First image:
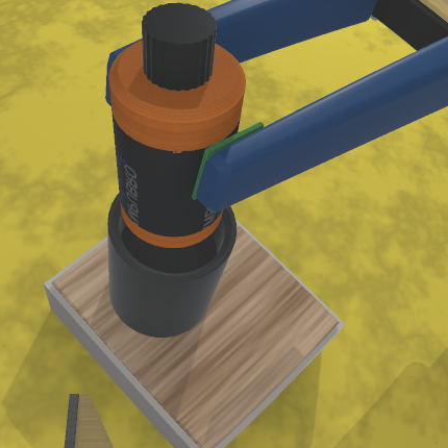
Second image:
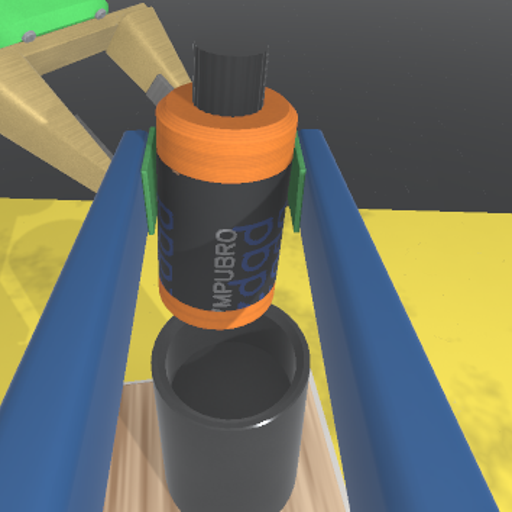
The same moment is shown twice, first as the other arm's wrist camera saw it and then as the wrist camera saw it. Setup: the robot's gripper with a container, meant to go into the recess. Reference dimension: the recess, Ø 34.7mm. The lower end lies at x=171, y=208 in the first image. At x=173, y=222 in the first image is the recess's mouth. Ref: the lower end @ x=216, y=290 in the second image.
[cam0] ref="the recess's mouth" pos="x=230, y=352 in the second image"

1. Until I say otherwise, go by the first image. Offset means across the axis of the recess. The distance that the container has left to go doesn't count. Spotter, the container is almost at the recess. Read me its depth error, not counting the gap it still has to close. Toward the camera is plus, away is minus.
+6.3 mm
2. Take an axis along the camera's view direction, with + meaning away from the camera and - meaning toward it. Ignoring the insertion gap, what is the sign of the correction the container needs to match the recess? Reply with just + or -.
+
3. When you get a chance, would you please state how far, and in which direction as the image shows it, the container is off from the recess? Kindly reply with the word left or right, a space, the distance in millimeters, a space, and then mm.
left 1.2 mm
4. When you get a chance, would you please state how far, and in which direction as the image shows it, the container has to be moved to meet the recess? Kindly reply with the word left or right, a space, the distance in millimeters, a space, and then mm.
right 1.2 mm
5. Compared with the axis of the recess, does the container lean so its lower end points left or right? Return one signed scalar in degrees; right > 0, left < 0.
4
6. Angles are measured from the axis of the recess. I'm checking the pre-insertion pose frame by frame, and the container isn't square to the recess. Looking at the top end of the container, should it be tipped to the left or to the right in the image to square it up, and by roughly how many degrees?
To the right, about 4°
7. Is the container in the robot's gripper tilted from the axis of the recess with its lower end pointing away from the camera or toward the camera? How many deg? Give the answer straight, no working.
Toward, 1 degree
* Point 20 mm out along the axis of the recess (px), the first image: x=179, y=186
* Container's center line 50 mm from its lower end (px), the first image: x=177, y=75
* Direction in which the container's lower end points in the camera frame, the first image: [0.06, 0.45, 0.89]
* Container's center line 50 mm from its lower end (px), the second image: x=227, y=111
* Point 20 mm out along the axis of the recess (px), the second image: x=230, y=299
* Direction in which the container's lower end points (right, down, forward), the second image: [-0.07, 0.86, 0.50]
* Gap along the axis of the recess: 17.6 mm
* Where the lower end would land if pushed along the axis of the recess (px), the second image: x=217, y=336
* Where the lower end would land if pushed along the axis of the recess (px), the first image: x=166, y=238
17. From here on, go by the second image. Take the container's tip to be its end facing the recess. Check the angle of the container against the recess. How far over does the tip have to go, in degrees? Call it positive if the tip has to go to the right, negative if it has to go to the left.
+4°
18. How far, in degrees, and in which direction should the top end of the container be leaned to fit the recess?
4° to the left
